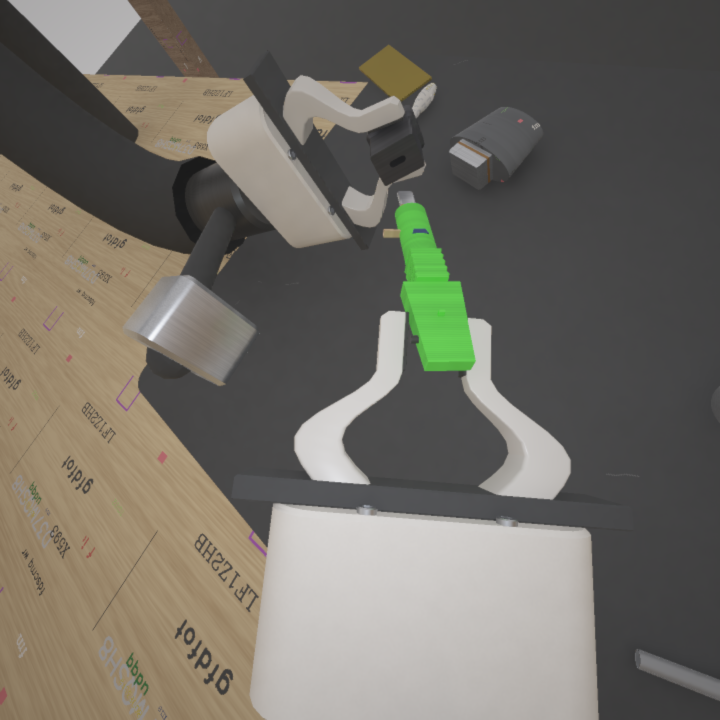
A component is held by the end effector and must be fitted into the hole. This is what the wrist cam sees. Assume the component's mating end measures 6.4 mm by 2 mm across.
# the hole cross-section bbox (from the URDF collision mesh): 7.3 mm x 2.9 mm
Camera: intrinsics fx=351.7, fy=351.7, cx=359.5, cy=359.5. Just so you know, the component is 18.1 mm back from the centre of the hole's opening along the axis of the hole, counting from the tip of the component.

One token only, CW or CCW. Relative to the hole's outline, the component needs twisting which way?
CCW
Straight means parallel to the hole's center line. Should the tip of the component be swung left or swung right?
It should be swung right.
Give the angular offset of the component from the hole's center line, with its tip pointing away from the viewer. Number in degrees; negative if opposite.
1
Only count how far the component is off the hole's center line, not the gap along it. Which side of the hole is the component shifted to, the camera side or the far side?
The far side, 3.6 mm.
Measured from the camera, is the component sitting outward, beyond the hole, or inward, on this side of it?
Outward
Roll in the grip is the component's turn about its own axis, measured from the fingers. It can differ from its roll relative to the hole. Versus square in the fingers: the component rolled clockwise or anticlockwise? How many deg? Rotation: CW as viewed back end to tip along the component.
0°
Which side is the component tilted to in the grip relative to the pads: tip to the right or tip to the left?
Left
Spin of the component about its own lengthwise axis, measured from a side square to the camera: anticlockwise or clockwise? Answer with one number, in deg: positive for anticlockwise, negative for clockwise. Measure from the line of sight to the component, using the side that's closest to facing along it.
-23
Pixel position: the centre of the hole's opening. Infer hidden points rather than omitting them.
(397, 161)
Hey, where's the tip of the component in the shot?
(404, 193)
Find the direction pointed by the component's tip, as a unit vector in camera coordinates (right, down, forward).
[-0.07, -0.82, 0.58]
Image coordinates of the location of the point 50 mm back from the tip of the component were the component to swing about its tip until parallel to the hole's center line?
(415, 281)
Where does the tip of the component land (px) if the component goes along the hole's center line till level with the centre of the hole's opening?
(401, 169)
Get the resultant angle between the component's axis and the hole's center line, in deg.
5°
